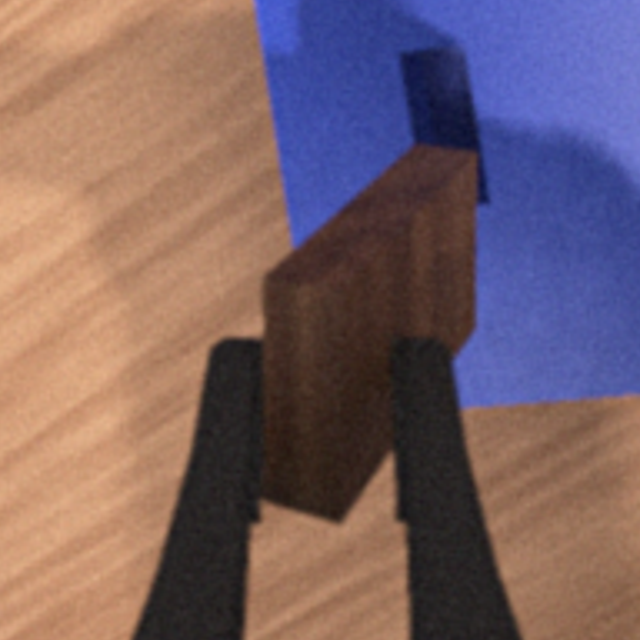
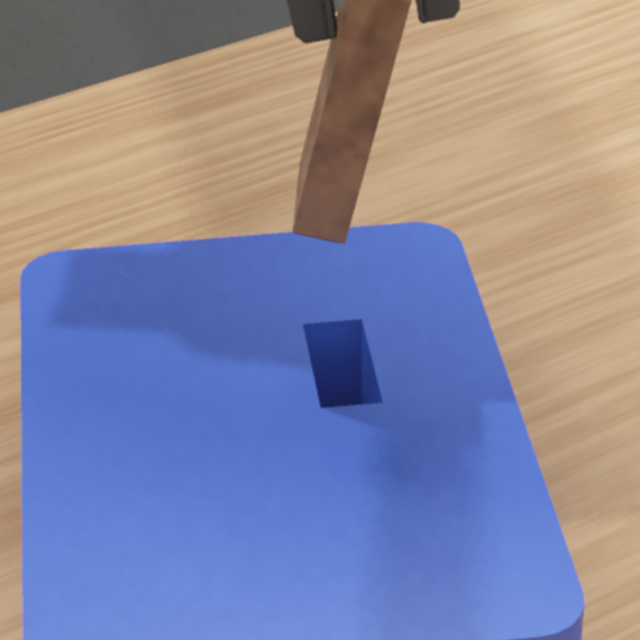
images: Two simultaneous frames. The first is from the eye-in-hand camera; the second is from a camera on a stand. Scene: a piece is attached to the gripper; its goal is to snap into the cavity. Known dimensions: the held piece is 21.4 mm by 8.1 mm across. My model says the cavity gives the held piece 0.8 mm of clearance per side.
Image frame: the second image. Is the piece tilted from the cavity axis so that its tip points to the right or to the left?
Left

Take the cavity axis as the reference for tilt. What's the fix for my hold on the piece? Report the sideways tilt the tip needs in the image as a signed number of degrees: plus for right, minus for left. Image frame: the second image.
14°
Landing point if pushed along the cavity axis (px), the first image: [466, 164]

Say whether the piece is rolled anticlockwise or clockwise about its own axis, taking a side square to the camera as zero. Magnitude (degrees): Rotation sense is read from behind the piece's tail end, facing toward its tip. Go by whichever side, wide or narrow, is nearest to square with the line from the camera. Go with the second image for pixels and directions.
Anticlockwise, 5 degrees
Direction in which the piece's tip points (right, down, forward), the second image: [-0.22, 0.80, 0.55]
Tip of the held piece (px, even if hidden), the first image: [447, 232]
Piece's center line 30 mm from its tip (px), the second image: [366, 30]
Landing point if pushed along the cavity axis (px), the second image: [323, 343]
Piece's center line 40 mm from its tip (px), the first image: [303, 397]
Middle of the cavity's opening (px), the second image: [341, 362]
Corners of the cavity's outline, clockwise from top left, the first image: [398, 52], [464, 44], [490, 204], [424, 210]
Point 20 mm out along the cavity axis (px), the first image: [427, 173]

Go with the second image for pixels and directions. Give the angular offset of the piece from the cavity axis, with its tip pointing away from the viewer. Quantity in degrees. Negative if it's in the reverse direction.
-1

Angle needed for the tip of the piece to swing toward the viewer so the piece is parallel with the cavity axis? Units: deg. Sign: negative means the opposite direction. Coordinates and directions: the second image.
-1
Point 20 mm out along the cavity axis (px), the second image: [340, 256]
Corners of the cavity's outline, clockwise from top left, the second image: [302, 323], [361, 318], [383, 402], [320, 408]
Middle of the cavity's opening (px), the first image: [444, 127]

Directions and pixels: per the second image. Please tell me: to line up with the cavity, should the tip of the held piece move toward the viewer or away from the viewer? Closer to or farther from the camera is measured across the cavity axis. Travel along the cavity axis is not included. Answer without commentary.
Toward

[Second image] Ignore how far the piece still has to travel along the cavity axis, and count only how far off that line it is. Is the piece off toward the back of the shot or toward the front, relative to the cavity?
Toward the back
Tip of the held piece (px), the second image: [320, 205]
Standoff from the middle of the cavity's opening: 26 mm

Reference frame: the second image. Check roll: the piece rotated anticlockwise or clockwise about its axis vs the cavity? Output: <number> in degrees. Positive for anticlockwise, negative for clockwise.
-10

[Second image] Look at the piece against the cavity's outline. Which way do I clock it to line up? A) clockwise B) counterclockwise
B

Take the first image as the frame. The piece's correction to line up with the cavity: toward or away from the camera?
Toward

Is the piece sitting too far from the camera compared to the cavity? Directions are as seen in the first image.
Yes
